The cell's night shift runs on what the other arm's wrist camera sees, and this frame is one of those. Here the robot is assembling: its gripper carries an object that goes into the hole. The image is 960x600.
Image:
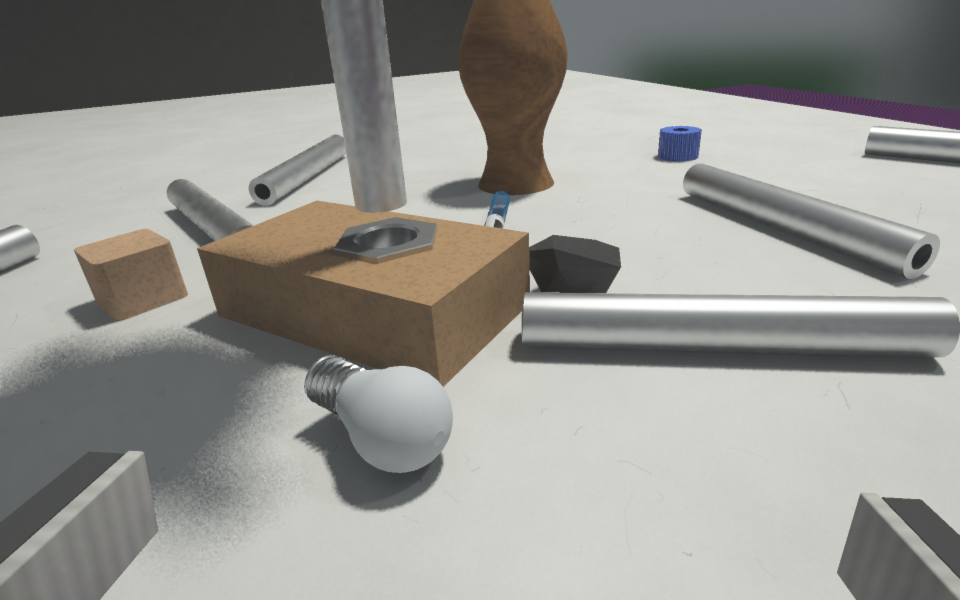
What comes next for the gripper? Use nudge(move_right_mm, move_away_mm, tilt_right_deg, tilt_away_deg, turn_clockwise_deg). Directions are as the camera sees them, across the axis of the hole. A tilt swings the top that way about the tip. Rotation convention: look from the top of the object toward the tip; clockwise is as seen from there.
nudge(0.3, -0.8, 0, 0, 0)
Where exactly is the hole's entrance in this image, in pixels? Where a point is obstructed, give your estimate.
x=386, y=235
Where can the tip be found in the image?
x=381, y=204
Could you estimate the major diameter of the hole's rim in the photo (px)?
60
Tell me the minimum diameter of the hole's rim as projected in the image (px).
21
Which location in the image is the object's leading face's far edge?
x=380, y=196
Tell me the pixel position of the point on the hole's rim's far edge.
x=385, y=225
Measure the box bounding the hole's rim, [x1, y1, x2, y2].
[356, 224, 416, 246]
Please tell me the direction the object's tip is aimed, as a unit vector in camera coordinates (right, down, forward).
[0.06, 0.88, 0.46]
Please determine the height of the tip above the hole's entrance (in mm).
11.1
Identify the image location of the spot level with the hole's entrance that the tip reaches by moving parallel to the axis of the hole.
x=385, y=234
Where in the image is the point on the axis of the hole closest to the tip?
x=382, y=204
